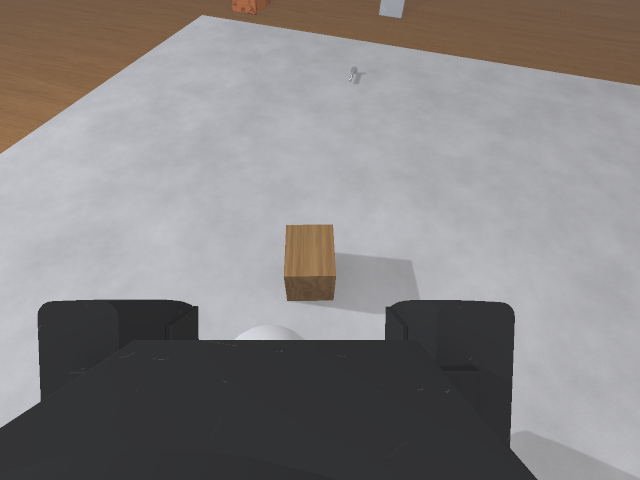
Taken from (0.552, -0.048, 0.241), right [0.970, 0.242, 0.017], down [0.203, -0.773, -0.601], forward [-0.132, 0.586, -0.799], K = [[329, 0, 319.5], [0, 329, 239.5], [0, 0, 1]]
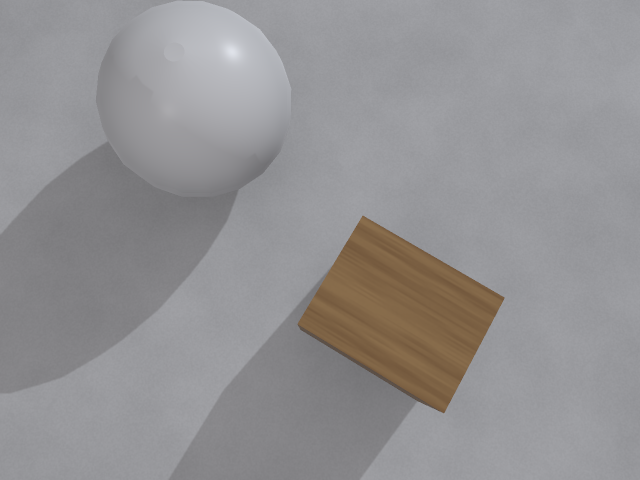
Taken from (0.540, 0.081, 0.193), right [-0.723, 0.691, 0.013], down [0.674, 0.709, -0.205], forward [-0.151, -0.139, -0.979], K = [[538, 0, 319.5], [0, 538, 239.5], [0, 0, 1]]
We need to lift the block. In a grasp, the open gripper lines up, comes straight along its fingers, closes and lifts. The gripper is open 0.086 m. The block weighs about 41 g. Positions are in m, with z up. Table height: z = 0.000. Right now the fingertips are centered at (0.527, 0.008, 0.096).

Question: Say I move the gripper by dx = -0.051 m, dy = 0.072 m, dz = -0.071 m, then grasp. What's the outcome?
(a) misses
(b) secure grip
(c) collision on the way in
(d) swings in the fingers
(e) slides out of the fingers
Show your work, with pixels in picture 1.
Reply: Open fingertips: (206, 259) and (316, 259)
Their height above the table: 0.024 m
Way in: a finger hits the block at (325, 276).
Answer: c
